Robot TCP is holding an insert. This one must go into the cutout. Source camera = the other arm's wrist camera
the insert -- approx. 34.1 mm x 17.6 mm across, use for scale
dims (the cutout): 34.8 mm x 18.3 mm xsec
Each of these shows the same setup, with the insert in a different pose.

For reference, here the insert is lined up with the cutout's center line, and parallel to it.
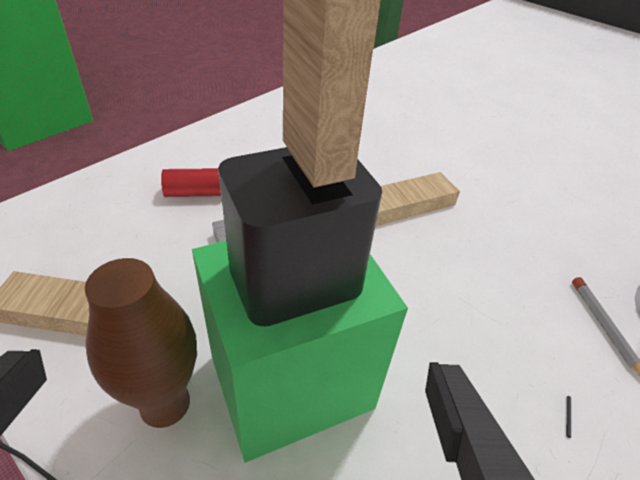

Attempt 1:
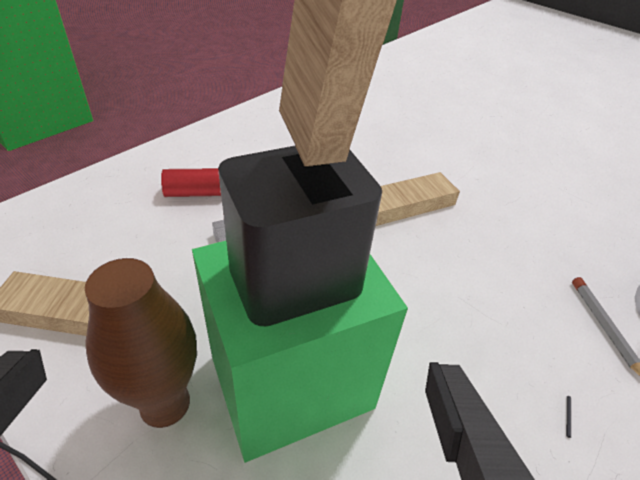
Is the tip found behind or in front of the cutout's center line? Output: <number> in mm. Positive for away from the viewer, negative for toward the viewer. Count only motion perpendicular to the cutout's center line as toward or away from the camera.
7.3
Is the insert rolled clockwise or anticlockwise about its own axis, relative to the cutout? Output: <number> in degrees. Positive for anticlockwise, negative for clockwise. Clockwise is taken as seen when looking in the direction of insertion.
-2
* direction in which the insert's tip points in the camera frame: [-0.19, 0.60, 0.77]

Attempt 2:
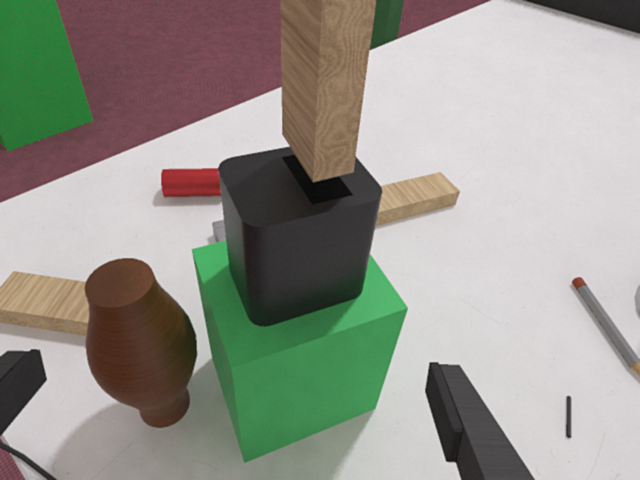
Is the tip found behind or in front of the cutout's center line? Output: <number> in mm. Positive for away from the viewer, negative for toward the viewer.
3.0
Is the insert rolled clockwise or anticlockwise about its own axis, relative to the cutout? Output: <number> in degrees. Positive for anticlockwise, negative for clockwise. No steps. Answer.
0
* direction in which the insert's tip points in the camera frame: [-0.05, 0.69, 0.73]

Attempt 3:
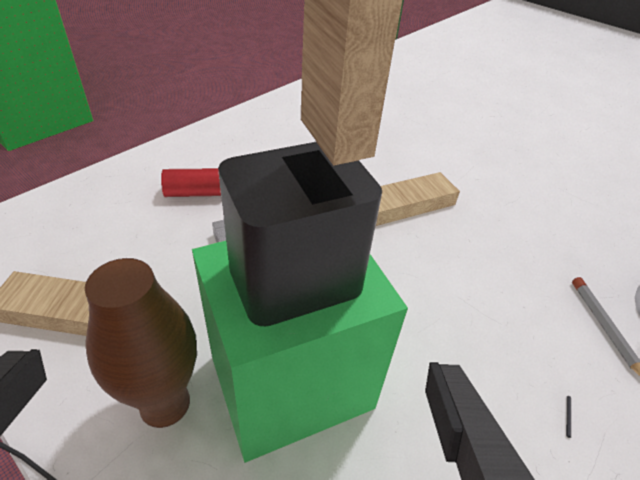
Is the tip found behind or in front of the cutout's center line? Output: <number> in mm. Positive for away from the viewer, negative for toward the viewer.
3.6
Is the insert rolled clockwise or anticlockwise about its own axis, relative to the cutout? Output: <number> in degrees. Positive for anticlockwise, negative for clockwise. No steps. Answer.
-1
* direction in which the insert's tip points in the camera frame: [-0.06, 0.70, 0.71]

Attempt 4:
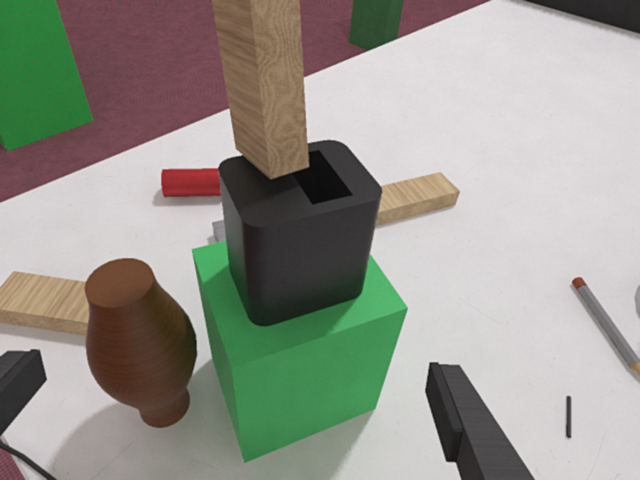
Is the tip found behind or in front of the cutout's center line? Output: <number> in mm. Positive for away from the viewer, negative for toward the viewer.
6.5
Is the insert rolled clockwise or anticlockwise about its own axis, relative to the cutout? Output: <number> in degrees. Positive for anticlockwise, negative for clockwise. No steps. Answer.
8
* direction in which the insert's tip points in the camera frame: [0.04, 0.80, 0.59]

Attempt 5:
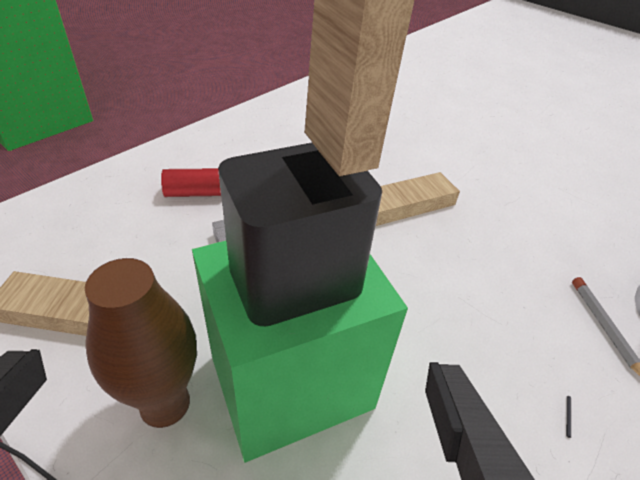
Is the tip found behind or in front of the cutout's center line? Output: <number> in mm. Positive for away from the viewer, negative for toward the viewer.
4.9
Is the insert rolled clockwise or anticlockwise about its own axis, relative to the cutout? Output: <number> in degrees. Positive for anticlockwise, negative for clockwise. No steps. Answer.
1
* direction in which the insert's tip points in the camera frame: [-0.09, 0.74, 0.67]

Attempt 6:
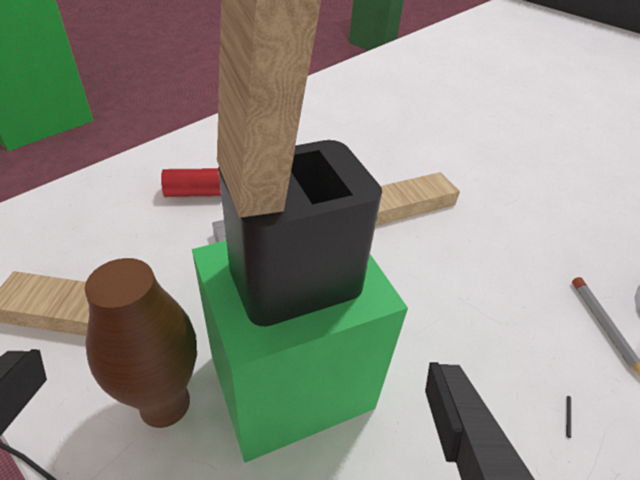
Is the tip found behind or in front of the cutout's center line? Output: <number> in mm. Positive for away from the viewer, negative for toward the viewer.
-11.3
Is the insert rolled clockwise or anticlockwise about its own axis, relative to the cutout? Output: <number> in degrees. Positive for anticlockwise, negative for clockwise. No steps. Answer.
-1
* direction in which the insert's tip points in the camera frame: [-0.18, 0.67, 0.72]

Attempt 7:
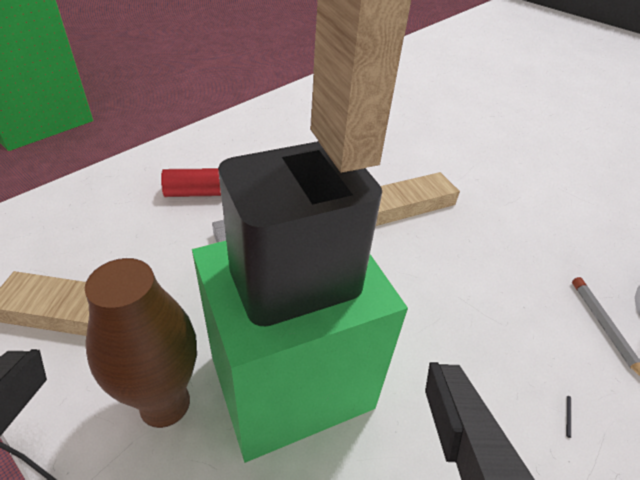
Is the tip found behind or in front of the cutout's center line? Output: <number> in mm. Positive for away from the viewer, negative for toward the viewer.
9.9
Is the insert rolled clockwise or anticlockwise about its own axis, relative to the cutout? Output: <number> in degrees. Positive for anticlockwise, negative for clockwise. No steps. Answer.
-2
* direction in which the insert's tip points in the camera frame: [-0.07, 0.73, 0.68]
